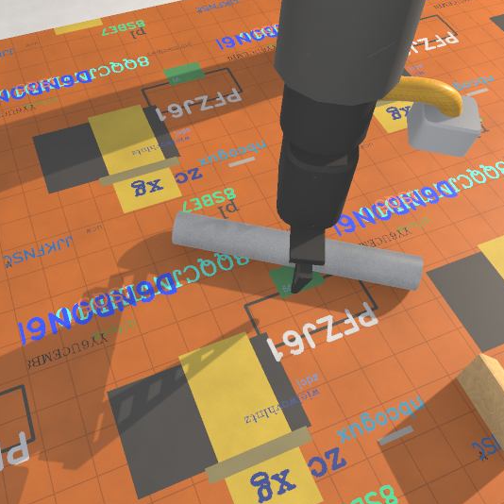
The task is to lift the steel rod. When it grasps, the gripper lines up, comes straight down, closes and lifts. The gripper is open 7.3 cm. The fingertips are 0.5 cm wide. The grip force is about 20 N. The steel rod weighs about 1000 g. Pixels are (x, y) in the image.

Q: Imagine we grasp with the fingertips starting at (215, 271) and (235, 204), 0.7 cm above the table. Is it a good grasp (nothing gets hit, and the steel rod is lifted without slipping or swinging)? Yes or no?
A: No
